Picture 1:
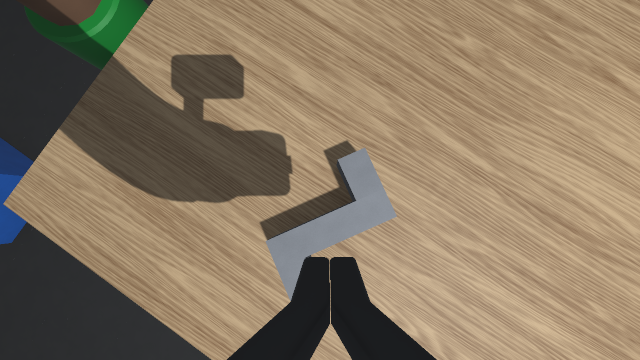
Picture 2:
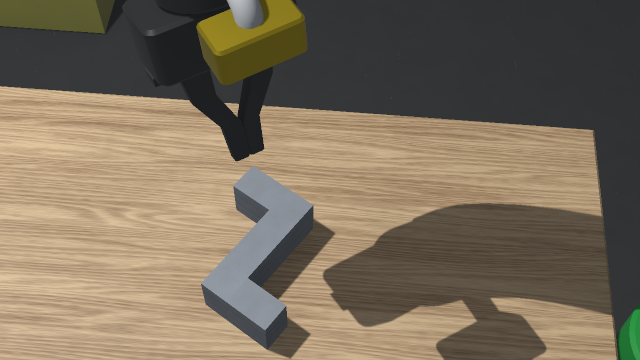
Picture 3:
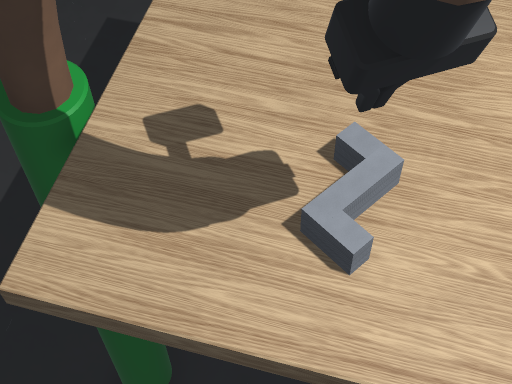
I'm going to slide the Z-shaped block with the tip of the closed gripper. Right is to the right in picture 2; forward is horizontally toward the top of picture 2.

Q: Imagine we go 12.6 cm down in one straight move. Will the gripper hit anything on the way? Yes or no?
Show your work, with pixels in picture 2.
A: Path of the gripper's tip: (247, 151) to (257, 249)
Height above the table: 14.0 cm to 1.4 cm
After 10.6 cm, a finger hits the Z-shaped block at (245, 235).
Answer: Yes
